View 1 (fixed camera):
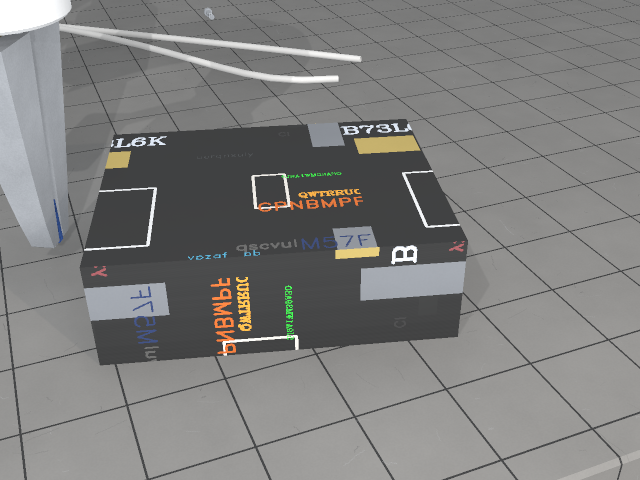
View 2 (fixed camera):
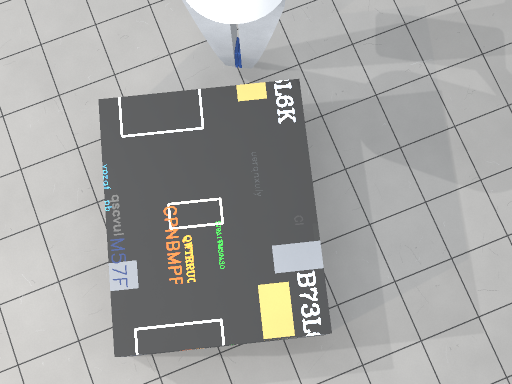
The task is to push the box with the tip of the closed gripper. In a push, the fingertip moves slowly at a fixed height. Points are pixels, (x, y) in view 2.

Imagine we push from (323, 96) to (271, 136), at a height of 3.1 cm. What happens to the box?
It slides, and turns counterclockwise by about 15° (seen from above).
